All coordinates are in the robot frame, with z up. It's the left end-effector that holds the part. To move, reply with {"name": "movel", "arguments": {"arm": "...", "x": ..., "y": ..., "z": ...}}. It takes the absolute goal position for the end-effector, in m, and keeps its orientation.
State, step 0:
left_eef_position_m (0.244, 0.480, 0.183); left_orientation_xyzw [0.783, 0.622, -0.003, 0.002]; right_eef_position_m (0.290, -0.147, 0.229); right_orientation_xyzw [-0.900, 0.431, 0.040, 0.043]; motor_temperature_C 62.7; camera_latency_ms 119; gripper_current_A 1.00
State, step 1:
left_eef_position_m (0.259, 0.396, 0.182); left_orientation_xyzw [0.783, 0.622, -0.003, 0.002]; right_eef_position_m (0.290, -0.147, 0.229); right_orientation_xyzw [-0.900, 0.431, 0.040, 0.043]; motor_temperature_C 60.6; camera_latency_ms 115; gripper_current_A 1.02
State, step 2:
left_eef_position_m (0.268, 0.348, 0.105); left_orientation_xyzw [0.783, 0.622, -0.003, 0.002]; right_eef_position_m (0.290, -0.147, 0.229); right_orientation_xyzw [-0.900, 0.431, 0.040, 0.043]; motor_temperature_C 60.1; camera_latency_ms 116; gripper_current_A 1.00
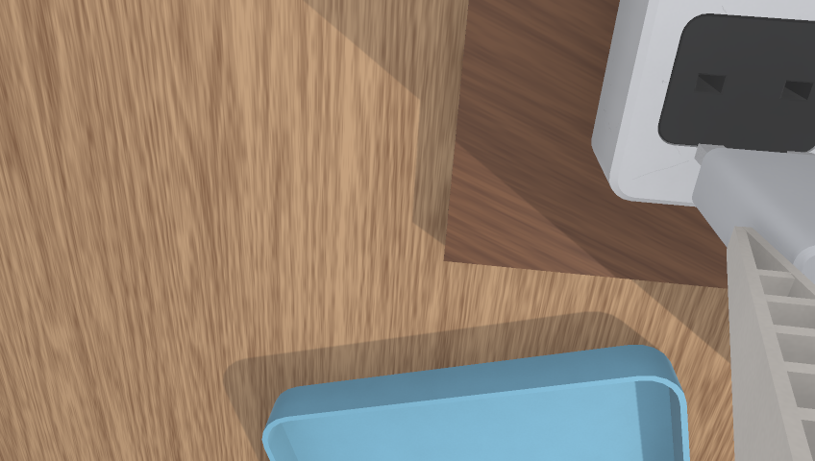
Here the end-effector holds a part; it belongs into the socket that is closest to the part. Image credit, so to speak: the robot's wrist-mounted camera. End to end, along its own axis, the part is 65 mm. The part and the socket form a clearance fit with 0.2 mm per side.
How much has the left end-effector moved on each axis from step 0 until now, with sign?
(0.024, -0.132, -0.078)
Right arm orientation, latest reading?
[-0.900, 0.431, 0.040, 0.043]
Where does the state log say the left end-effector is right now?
(0.268, 0.348, 0.105)
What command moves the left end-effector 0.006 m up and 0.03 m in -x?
{"name": "movel", "arguments": {"arm": "left", "x": 0.238, "y": 0.348, "z": 0.111}}
